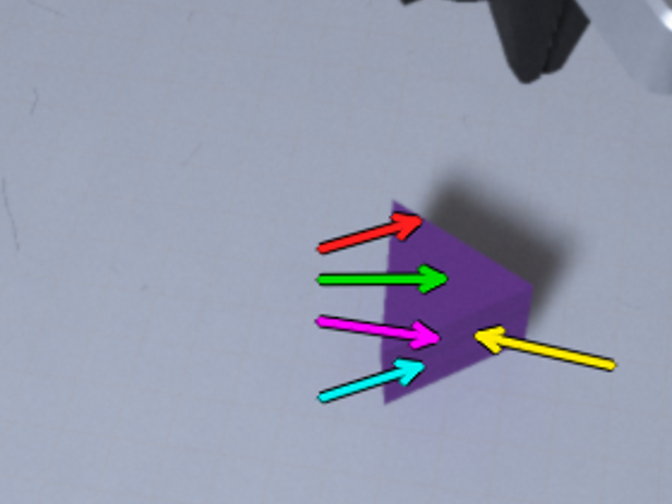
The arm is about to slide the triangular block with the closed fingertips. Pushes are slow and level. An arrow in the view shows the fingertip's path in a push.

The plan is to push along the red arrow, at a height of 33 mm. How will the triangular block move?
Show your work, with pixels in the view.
The push goes from (321, 248) to (416, 221).
In the view, it goes mostly right.
The center of mass is at (435, 306). Projected to the push's height, it's at (435, 293).
The push's line passes above the center of mass.
Pushing right, above the center of mass, turns it clockwise.
Answer: It slides, and turns clockwise by about 30° (seen from above).
